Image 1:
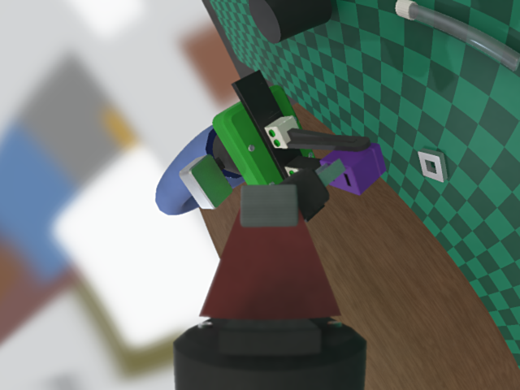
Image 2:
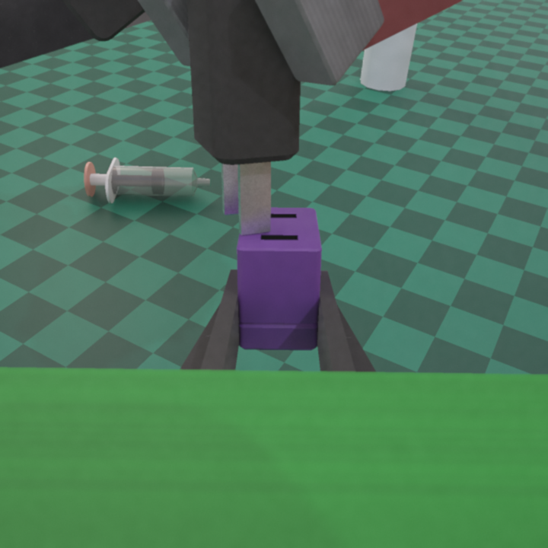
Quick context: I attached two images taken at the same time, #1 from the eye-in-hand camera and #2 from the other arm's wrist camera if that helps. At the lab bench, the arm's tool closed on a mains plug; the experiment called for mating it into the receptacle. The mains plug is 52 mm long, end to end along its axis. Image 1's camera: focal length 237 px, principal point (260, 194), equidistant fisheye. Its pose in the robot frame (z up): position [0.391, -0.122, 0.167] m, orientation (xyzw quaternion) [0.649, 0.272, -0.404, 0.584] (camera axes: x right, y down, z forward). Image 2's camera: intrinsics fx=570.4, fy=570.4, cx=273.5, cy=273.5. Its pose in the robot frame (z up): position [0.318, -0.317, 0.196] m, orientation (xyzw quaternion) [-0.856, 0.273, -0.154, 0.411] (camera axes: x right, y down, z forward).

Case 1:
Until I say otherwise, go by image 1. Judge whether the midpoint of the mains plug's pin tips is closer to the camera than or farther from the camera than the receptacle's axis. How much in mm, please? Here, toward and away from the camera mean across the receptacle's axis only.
5 mm closer
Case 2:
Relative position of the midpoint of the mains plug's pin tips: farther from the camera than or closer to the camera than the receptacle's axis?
closer
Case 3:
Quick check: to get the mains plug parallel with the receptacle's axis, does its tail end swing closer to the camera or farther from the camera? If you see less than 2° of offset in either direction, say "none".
none
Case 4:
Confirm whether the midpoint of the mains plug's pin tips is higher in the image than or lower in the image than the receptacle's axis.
higher
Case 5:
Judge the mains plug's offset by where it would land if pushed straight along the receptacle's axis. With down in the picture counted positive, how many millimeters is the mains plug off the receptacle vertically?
-5 mm
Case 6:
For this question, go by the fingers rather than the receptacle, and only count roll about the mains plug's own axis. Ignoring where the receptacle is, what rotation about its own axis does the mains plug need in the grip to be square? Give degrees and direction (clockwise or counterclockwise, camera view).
24° counterclockwise
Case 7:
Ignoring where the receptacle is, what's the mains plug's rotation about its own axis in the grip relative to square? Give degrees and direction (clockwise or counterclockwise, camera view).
24° clockwise
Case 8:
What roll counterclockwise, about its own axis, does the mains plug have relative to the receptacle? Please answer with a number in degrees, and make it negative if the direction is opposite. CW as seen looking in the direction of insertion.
20
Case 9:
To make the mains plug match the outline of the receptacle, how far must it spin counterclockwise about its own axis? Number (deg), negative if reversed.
-20
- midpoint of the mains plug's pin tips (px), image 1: (335, 166)
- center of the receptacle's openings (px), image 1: (338, 177)
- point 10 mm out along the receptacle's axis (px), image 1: (325, 188)
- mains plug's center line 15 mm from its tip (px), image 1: (313, 183)
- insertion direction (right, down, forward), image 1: [0.80, -0.57, 0.19]
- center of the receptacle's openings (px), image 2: (279, 226)
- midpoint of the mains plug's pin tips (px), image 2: (245, 223)
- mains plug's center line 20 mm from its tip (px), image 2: (244, 128)
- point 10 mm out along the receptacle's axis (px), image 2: (280, 180)
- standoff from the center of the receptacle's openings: 0 mm
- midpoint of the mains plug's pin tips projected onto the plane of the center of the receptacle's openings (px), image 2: (245, 223)
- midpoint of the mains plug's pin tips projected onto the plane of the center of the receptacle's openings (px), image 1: (335, 165)
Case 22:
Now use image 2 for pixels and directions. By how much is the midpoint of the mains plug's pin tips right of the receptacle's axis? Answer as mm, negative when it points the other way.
-7
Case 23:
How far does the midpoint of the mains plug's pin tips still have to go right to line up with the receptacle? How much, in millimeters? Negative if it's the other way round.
7
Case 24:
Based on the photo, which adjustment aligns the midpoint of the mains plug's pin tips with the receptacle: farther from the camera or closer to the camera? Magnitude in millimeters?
1 mm closer
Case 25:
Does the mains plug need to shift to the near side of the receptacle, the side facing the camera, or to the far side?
near
